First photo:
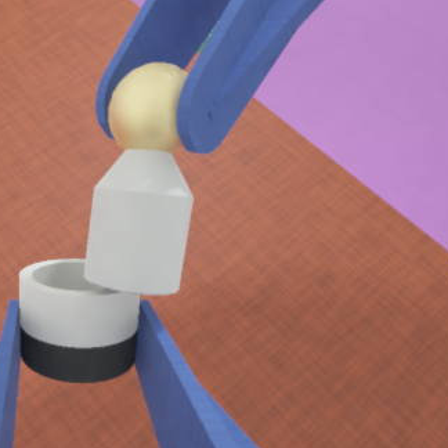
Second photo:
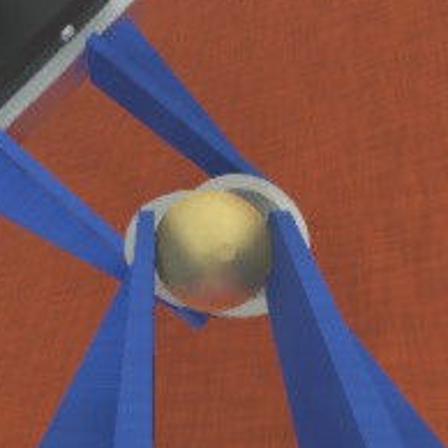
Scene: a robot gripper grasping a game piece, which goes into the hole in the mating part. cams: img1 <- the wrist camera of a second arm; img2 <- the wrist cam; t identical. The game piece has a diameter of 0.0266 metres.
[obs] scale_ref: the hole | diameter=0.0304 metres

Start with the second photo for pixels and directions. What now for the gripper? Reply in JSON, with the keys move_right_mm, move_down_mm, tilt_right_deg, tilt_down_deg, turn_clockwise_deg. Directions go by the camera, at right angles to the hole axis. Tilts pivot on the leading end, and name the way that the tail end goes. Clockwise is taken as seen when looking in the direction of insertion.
{"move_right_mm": 18.9, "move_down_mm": -1.1, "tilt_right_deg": 0, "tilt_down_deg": -8, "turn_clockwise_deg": 0}

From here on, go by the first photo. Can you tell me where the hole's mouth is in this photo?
[79, 274]

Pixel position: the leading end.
[130, 282]

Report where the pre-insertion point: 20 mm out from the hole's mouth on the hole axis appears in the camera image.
[81, 212]

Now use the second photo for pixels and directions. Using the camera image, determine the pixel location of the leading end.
[173, 245]

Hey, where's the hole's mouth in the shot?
[241, 243]

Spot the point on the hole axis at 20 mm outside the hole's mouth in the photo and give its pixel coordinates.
[261, 233]

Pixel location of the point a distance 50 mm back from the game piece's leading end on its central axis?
[215, 250]

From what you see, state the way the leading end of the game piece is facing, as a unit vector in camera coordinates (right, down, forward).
[-0.10, 0.16, 0.98]

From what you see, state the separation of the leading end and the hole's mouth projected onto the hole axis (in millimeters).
1.8 mm

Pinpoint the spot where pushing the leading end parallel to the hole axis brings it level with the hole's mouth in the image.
[172, 246]

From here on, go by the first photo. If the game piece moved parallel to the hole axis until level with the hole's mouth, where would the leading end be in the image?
[129, 289]

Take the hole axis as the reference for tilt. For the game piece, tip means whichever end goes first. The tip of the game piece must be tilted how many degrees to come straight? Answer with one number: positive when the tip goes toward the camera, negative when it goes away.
-6°
